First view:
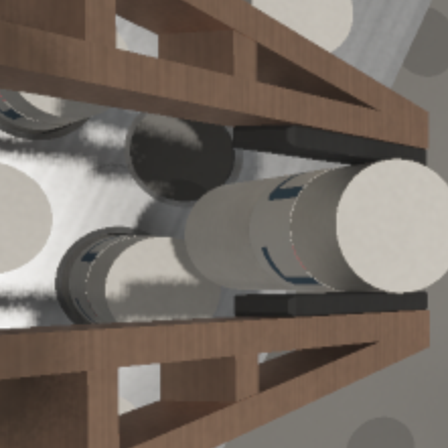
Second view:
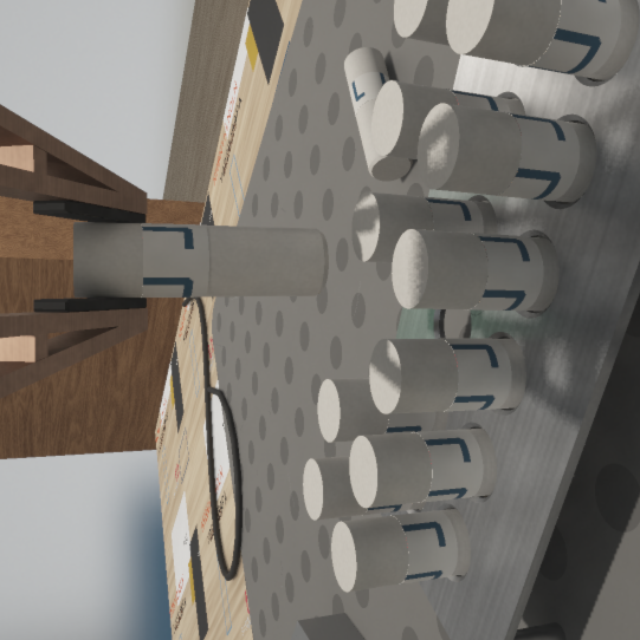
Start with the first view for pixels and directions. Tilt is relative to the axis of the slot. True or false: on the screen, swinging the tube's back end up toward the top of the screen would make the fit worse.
True
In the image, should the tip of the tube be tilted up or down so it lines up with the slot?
up
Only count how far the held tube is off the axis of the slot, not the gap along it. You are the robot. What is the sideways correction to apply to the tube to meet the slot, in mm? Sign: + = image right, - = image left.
+1.8 mm
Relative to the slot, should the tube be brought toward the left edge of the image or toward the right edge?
It should be brought toward the right edge.
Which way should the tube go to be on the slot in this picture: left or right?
right
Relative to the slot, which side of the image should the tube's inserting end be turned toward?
Right
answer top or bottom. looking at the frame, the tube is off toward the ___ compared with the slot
bottom
